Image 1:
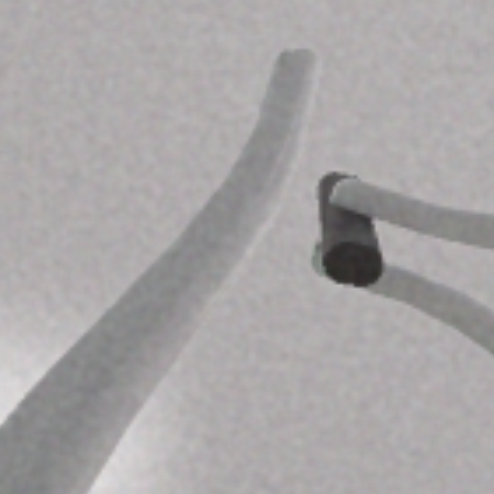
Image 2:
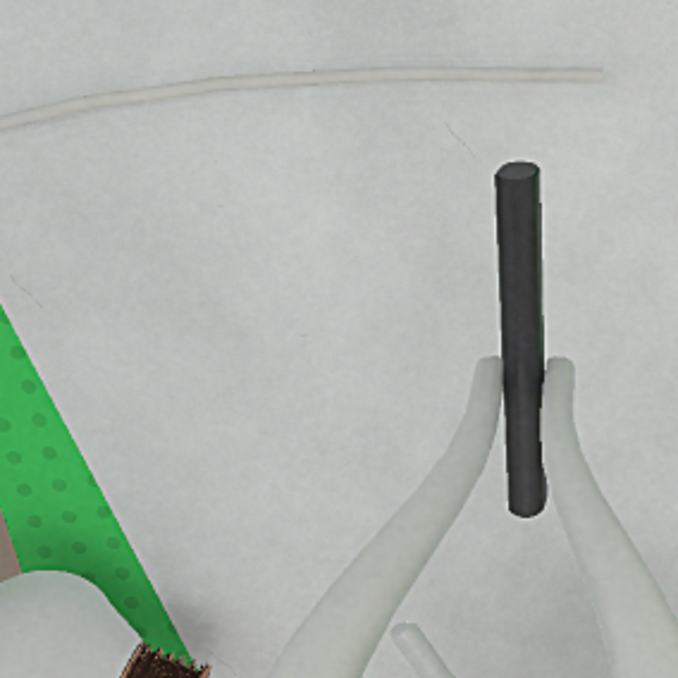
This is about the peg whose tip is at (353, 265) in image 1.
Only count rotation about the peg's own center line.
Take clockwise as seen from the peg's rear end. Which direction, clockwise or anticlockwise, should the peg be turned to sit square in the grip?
Anticlockwise
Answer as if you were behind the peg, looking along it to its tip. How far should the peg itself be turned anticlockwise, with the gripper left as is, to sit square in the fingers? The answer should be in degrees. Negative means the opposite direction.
+8
